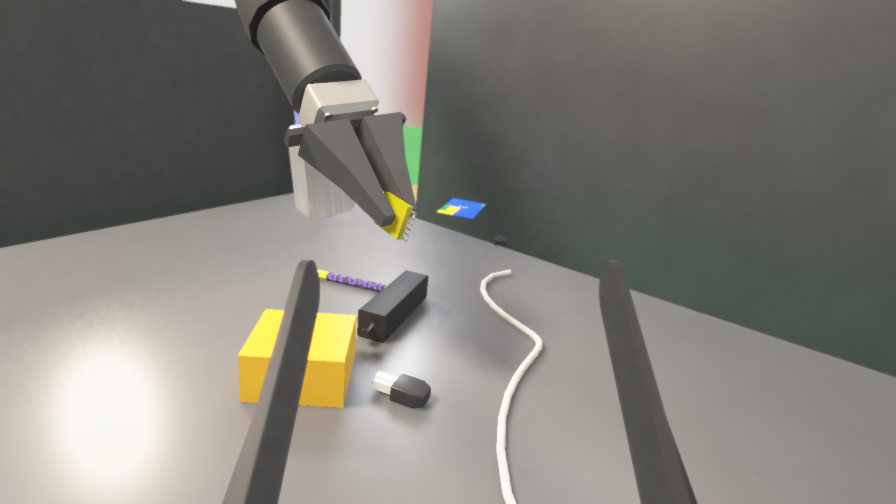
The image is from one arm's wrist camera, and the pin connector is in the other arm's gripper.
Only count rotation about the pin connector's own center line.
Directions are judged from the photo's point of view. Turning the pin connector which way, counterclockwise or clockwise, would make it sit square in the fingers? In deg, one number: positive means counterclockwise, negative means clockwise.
20.9
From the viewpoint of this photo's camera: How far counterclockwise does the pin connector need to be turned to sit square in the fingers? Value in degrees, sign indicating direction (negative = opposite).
20.9
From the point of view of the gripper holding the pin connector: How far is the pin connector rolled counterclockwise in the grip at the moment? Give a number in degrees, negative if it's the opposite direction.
20.9
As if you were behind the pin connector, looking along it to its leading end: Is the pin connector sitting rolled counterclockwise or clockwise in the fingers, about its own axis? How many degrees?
20.9° counterclockwise
